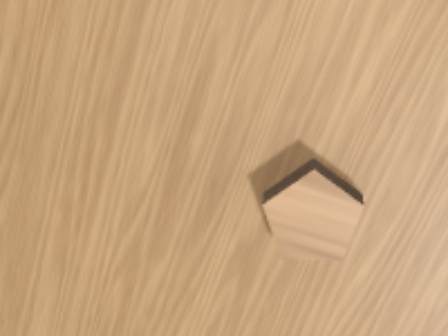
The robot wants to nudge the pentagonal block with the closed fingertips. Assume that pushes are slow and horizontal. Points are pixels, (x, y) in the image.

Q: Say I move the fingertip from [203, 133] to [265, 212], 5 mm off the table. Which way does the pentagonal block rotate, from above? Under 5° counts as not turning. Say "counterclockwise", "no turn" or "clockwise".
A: counterclockwise
